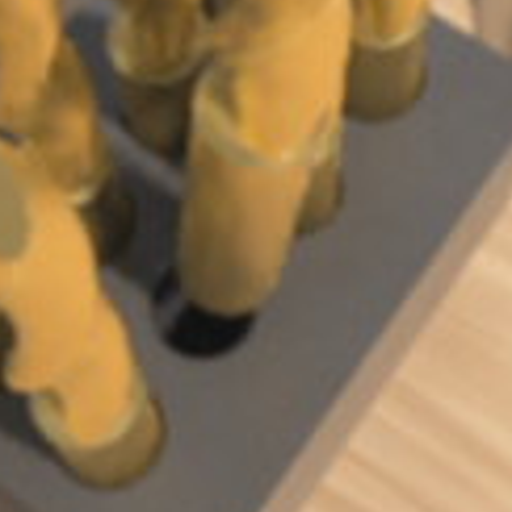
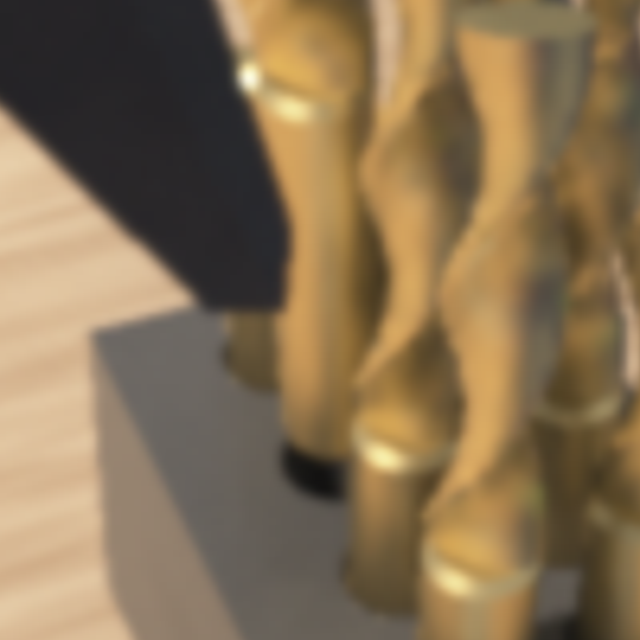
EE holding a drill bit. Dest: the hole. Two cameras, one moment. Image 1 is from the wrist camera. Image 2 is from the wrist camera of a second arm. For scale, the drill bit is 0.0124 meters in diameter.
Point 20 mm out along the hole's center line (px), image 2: (341,336)
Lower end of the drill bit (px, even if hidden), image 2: (338,423)

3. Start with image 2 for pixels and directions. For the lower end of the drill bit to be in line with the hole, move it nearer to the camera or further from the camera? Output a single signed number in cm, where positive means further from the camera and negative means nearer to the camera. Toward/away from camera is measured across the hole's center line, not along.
0.4
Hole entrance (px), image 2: (338,458)
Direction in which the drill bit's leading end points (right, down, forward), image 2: [-0.06, 0.66, 0.75]
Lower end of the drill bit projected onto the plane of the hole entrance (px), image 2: (336,483)
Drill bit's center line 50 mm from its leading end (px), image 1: (258,117)
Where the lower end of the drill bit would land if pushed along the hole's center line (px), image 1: (230,288)
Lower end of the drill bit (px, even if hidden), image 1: (227,265)

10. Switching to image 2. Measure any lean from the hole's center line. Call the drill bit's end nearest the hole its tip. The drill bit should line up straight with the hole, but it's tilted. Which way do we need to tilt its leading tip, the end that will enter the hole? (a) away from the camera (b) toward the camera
b

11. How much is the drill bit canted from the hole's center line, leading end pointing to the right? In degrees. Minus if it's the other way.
3

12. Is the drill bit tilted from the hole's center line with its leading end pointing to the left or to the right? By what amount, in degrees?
Right, 3°
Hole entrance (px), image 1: (201,304)
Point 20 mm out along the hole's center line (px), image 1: (192,259)
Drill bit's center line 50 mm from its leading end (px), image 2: (318,103)

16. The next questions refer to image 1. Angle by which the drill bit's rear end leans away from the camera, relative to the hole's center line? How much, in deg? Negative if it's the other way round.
-1

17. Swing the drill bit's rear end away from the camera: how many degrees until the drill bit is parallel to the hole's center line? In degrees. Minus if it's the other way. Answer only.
1
